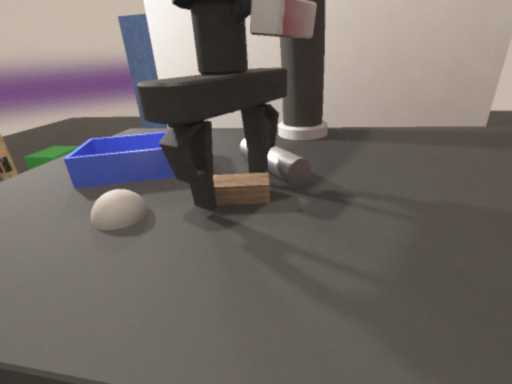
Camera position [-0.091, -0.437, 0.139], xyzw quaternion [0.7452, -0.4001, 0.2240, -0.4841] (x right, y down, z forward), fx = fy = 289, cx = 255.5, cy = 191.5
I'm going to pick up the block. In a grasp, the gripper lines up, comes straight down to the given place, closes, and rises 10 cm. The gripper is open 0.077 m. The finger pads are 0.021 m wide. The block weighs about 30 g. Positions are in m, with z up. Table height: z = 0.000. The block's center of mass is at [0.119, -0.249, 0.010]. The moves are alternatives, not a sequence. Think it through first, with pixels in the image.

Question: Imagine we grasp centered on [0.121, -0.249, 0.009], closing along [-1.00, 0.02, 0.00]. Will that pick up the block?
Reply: Open fingertips: [209, 204] and [255, 177]
Their height above the table: 0.009 m
Way in: clear.
The fingers overlap it by 0.012 m from their tips.
Width at the pads: 0.041 m
Once gripped, the pads press on it head-on.
Weight: about 30 g
Center of mass: [233, 188], 0.000 m horizontally from the middle of where it's gripped
The pads can hold that.
Answer: Yes

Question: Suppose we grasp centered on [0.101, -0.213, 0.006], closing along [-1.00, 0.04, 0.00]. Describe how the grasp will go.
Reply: Open fingertips: [169, 205] and [222, 179]
Their height above the table: 0.006 m
Way in: clear.
The fingers overlap it by 0.014 m from their tips.
They meet a corner or a slope.
That's too steep for friction to hold.
Answer: It slips out as the fingers close.

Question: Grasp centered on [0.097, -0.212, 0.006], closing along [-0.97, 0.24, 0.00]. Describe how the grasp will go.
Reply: Open fingertips: [160, 205] and [223, 182]
Their height above the table: 0.006 m
Way in: clear.
The fingers overlap it by 0.015 m from their tips.
They meet a corner or a slope.
That's too steep for friction to hold.
Answer: It slips out as the fingers close.
